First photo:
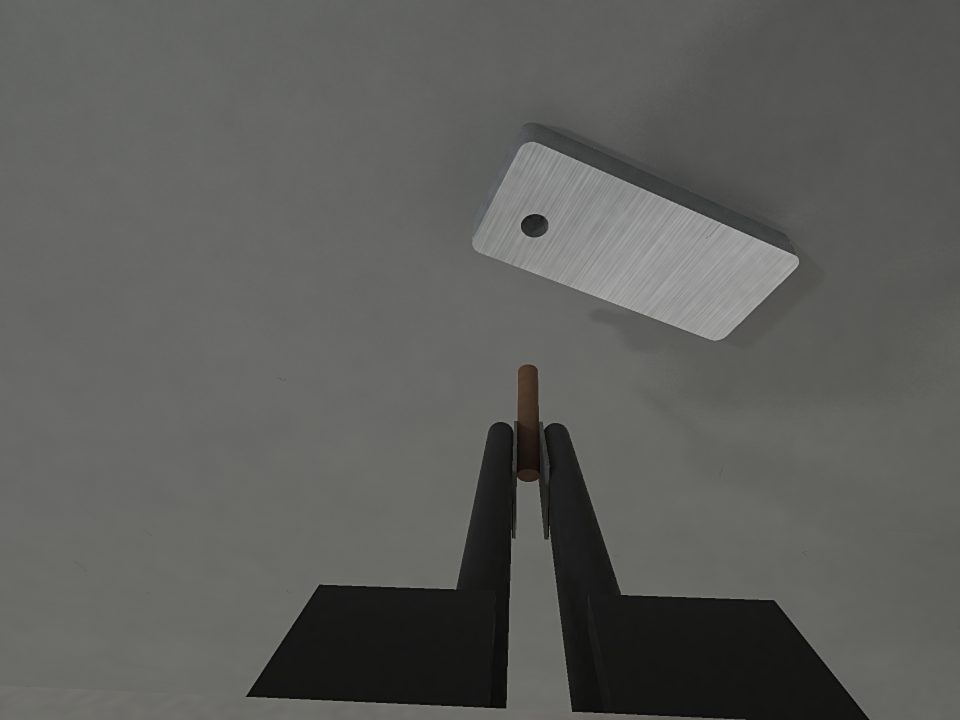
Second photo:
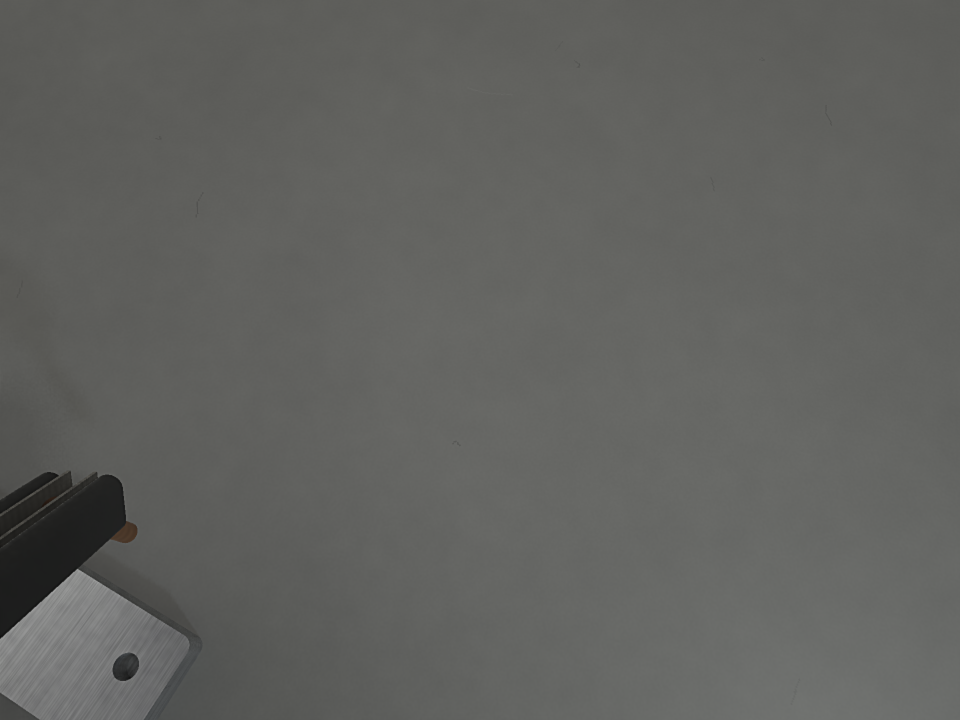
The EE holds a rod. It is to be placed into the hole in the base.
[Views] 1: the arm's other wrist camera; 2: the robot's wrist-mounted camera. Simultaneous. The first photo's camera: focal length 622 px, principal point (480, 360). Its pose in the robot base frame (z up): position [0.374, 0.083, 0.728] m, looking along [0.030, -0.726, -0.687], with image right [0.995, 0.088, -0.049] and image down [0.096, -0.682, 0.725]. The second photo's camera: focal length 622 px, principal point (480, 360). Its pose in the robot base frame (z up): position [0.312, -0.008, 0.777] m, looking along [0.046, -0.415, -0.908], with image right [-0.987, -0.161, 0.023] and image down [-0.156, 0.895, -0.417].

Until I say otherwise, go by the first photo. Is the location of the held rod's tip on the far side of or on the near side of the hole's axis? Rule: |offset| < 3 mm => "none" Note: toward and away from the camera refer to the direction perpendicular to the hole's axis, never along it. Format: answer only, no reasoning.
far side

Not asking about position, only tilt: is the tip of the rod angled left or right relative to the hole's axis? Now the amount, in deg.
0 degrees

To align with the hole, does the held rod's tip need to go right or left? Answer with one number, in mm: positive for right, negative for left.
+1.8

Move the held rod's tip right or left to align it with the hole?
right
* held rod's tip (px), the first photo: (528, 371)
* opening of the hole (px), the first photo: (534, 225)
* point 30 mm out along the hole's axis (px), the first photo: (536, 324)
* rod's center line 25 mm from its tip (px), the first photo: (528, 465)
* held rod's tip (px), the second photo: (127, 532)
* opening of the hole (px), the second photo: (125, 666)
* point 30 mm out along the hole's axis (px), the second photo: (44, 671)
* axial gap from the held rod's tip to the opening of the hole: 16.3 mm
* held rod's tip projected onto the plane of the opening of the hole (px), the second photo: (160, 543)
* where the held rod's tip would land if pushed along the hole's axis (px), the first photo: (527, 321)
